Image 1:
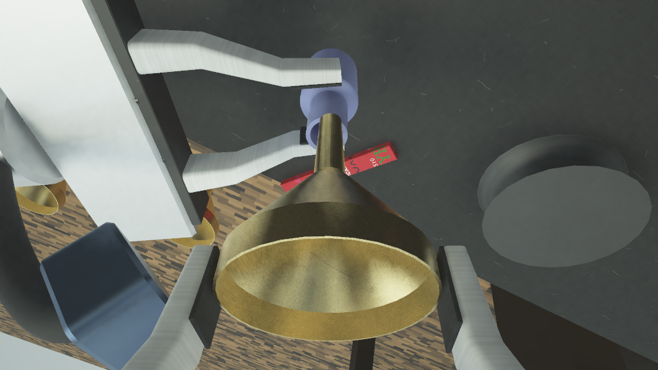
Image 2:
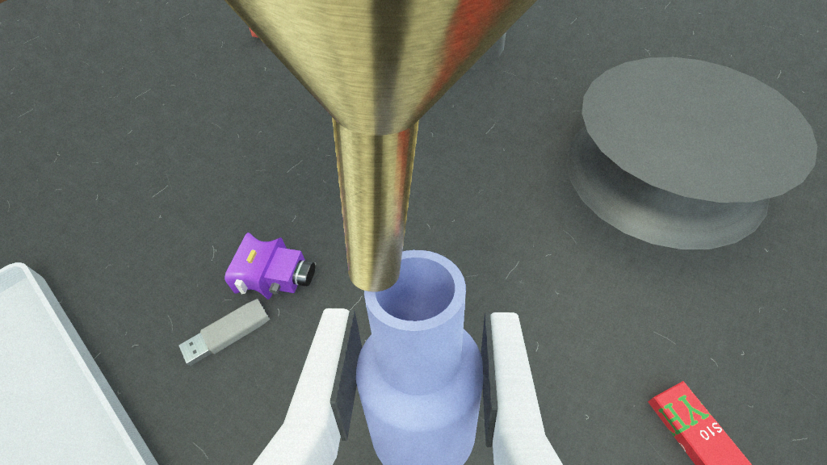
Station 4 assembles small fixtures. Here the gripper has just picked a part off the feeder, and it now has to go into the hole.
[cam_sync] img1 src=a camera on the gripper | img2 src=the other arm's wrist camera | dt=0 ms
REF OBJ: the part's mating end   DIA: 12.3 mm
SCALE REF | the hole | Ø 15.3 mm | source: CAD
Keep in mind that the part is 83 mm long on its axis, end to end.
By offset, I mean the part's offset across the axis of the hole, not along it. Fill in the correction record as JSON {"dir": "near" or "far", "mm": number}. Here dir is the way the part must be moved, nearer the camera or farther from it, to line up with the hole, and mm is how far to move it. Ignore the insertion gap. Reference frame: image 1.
{"dir": "far", "mm": 8.1}
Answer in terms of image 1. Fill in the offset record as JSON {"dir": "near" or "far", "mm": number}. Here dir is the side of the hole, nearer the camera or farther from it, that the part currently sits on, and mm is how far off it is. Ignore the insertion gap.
{"dir": "near", "mm": 8.1}
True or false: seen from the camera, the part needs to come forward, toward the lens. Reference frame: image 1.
False
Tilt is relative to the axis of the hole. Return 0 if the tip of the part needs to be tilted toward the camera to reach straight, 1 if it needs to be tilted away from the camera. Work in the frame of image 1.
1
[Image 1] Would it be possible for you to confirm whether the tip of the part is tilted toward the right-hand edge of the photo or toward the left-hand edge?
It is tilted toward the left-hand edge.
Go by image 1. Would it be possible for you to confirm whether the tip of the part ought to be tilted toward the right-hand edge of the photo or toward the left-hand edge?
It ought to be tilted toward the right-hand edge.
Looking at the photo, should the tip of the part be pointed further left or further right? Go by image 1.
It should be pointed further right.
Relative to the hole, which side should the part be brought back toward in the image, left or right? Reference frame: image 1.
Left
